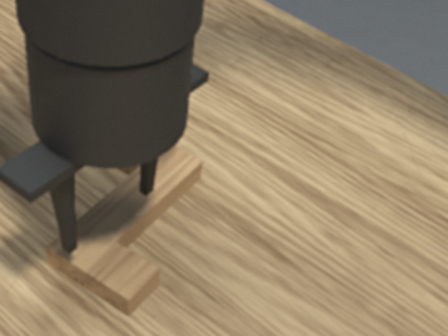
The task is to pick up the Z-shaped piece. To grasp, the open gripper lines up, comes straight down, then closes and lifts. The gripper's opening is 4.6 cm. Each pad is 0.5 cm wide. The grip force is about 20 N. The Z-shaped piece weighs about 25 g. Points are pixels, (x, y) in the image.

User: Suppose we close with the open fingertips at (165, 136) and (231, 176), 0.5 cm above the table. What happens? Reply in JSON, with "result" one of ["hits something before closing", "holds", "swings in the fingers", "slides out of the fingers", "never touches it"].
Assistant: {"result": "never touches it"}
